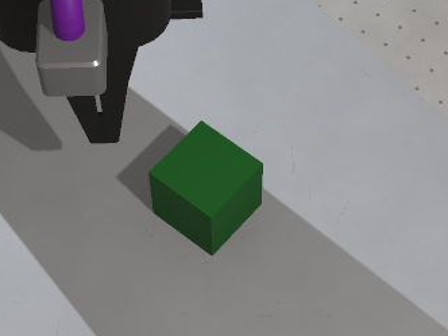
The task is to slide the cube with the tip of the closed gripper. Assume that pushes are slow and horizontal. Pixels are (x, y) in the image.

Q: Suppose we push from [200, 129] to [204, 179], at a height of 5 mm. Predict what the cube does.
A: It slides along with almost no turn.
